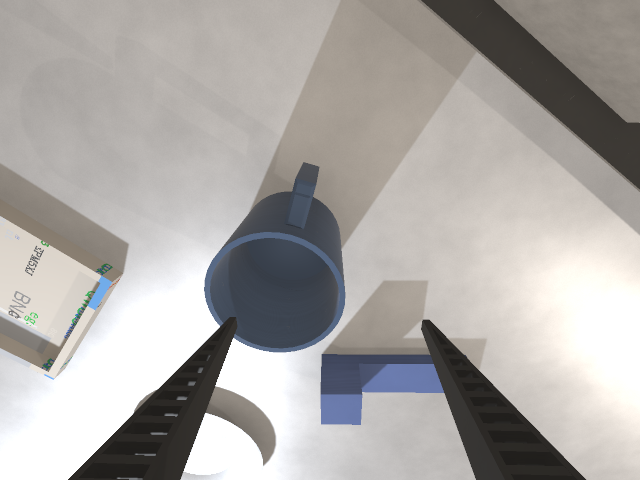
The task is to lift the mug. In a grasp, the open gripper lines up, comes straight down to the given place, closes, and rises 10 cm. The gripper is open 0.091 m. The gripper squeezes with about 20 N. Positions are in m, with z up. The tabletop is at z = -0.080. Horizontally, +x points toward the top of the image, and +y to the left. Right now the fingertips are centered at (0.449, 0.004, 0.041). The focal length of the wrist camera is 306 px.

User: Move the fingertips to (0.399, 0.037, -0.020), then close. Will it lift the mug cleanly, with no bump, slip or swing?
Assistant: No.

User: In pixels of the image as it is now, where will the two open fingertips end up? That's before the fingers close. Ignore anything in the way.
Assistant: (222, 322) and (344, 324)

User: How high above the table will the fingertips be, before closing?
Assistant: 0.060 m

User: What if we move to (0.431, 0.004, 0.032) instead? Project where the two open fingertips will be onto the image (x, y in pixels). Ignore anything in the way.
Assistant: (245, 336) and (412, 339)

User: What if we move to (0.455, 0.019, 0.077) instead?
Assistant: (170, 368) and (410, 372)
